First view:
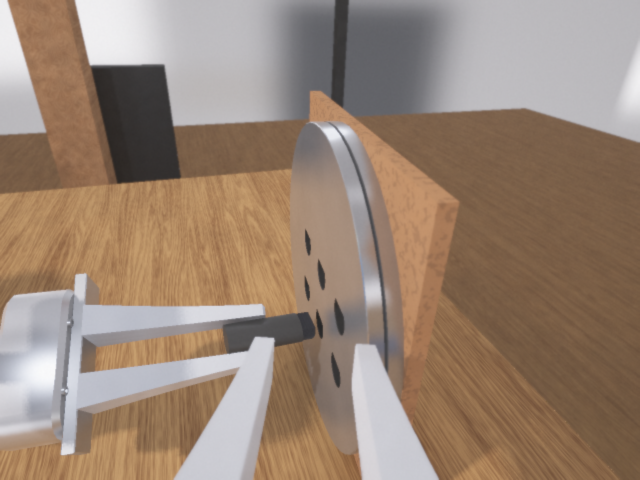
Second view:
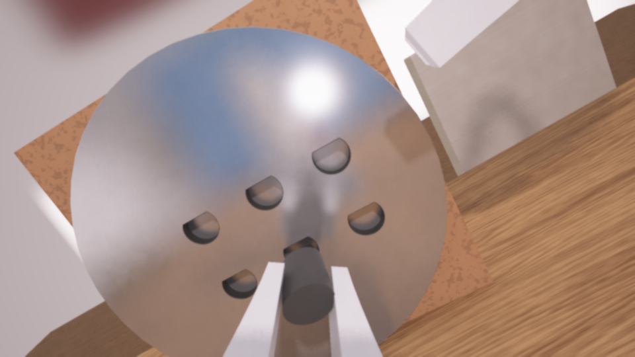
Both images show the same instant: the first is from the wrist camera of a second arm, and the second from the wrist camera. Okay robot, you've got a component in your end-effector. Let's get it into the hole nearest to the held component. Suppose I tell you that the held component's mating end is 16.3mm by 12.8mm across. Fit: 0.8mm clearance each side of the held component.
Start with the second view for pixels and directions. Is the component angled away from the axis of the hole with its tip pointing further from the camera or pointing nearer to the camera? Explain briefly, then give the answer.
Tip at (301, 256)
50 mm back along its center line: (308, 303)
If it were straight, that would be at (296, 321)
The difference has a component of 18.1 px nearer to the camera
At about 2.45 px/mm, that's 18.1 / 2.45 = 7.4 mm
Its tail end leans asin(7.4 / 50) = 9° that way, so its tip points further from the camera
So: further
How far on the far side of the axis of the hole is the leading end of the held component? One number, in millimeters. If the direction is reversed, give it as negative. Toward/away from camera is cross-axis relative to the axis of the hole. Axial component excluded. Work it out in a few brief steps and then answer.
The second view: tip at (301, 256), hole at (301, 251)
The first view: tip at (310, 324), hole at (319, 323)
Let g be the gap along the axis, d the offset away from the second view's camera, and s the offset to the right in the second view
s ≈ 0.1 mm
In the second view it looks 2.4 mm out along the axis: 0.44 g + 0.9 d = 2.4
In the first view it looks 5.3 mm out along the axis: 0.98 g + 0.18 d - 0.05 s = 5.3
Solving: g = 5.4 mm, d = 0.0 mm
So: 0.0
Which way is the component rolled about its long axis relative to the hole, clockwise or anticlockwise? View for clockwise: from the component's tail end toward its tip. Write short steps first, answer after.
Across its tip, its midline runs from (286, 263) to (315, 250)
Matched to the hole, that would run from (287, 264) to (314, 248)
So it's rolled about 7° clockwise
So: clockwise
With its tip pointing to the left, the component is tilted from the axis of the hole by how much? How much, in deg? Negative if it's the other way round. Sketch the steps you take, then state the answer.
Tip at (301, 256)
50 mm back along its center line: (308, 303)
If it were straight, that would be at (296, 321)
The difference has a component of 10.9 px to the right
At about 2.81 px/mm, that's 10.9 / 2.81 = 3.9 mm
Its tail end leans asin(3.9 / 50) = 4° that way, so its tip points to the left
So: 4
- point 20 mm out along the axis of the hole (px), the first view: (286, 327)
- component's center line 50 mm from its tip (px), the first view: (227, 339)
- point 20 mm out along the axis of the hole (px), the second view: (299, 271)
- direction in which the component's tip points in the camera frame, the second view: [-0.09, -0.11, 0.99]
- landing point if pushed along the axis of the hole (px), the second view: (301, 251)
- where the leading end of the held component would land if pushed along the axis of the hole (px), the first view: (319, 323)
